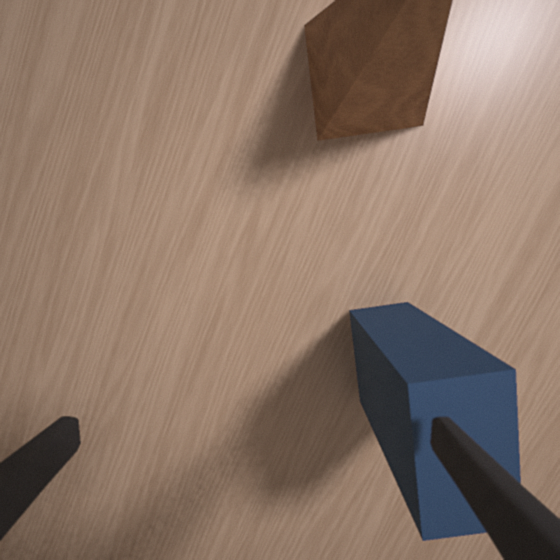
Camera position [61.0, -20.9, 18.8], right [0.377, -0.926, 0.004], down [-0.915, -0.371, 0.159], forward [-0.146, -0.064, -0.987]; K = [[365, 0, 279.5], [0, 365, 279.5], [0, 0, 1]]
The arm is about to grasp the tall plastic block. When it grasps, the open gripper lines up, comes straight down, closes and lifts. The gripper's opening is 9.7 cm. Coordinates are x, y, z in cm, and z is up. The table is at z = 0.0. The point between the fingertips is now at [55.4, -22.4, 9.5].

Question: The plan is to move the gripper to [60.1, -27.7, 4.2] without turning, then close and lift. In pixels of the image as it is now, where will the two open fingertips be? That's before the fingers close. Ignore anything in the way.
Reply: [306, 304] and [542, 305]

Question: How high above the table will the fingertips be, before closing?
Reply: 4.2 cm

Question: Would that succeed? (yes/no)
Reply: no

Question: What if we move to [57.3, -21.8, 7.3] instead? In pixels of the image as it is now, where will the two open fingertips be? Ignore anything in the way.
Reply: [112, 337] and [410, 338]
